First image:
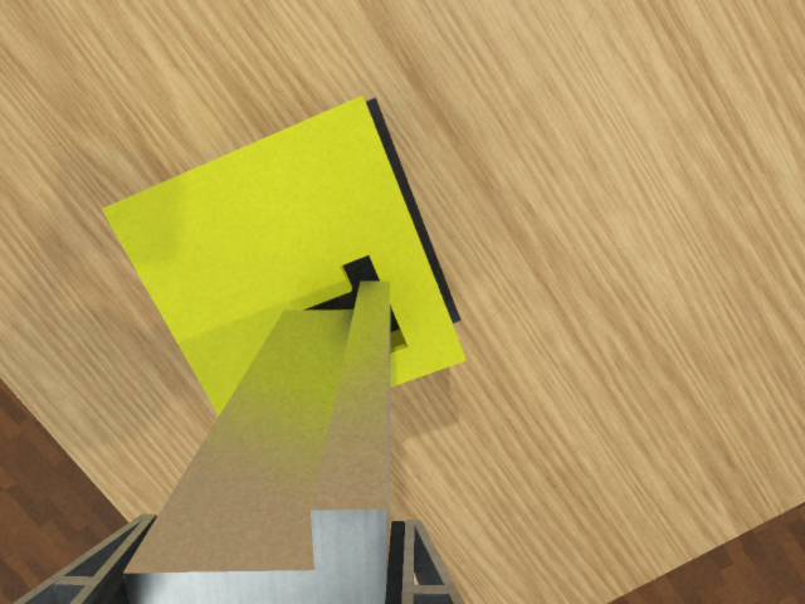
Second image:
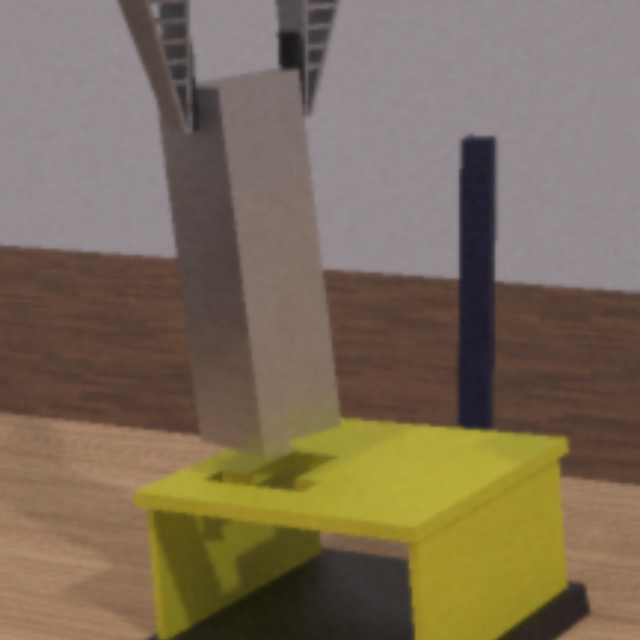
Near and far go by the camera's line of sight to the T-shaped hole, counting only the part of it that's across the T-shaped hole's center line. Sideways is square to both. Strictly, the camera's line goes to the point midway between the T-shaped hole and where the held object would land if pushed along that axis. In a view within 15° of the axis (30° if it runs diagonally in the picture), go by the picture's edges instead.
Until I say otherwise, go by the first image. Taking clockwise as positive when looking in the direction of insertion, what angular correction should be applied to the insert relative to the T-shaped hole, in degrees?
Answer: -22°

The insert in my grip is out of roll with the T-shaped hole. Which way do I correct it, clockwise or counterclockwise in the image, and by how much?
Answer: Counterclockwise, by 22°.

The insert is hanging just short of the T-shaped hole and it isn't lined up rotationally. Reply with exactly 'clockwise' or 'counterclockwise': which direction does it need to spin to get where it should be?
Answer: counterclockwise

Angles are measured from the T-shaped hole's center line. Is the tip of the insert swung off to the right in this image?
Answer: No.

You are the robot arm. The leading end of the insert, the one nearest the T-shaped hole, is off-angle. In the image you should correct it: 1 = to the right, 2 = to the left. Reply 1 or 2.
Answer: 1

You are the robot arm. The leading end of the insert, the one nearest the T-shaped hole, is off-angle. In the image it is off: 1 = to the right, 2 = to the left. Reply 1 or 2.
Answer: 2
